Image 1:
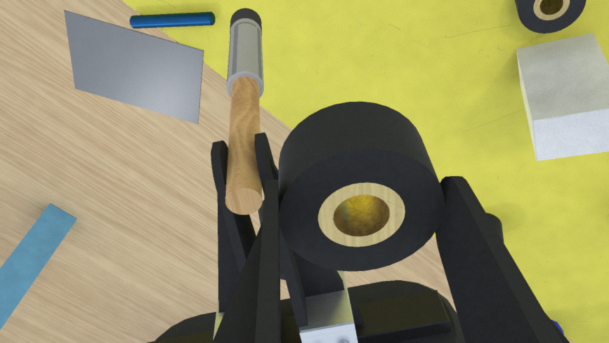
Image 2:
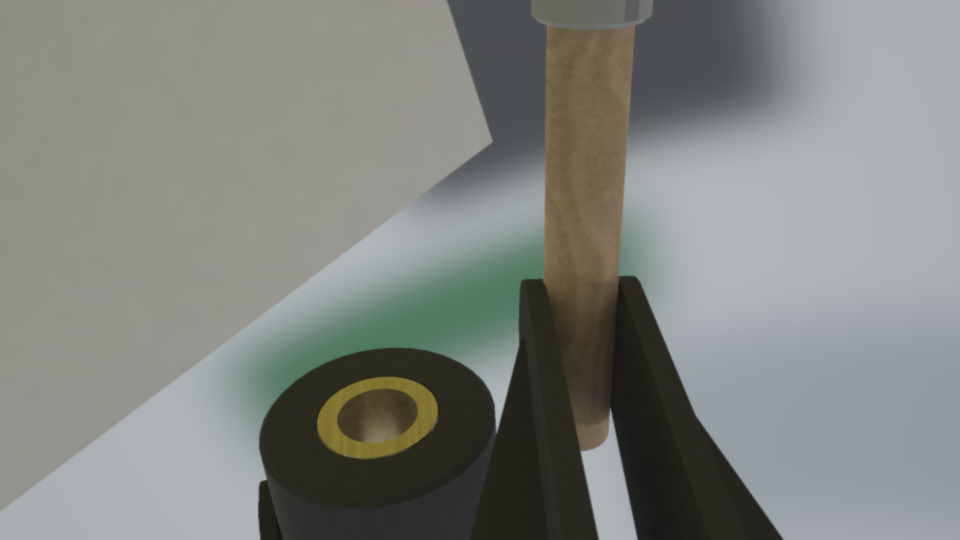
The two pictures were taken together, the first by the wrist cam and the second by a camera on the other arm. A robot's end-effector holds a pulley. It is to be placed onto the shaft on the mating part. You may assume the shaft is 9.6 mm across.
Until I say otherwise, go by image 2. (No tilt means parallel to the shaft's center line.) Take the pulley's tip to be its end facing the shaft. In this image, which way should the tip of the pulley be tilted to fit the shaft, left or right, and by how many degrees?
Right, 2 degrees

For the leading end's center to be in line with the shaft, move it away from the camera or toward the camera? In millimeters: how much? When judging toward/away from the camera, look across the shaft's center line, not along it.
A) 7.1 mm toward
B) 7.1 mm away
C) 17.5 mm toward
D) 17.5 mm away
A

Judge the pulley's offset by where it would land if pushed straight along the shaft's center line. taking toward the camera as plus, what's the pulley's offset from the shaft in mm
-7.1 mm

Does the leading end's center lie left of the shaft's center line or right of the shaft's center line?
left

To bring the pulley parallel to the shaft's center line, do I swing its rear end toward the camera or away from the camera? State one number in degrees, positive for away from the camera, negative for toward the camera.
-2

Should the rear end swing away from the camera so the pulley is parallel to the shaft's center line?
no
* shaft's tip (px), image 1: [243, 201]
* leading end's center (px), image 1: [351, 163]
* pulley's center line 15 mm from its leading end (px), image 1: [359, 203]
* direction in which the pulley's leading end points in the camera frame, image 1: [-0.04, -0.61, 0.79]
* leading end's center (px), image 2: [377, 414]
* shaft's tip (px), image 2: [575, 429]
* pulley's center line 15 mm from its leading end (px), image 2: [389, 485]
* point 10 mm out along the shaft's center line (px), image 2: [573, 481]
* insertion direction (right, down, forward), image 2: [-0.03, -0.88, -0.47]
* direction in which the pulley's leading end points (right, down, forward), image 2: [-0.06, -0.86, -0.51]
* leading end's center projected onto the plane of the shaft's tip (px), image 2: [376, 406]
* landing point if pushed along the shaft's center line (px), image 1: [350, 159]

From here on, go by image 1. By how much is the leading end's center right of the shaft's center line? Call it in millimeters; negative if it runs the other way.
28.1
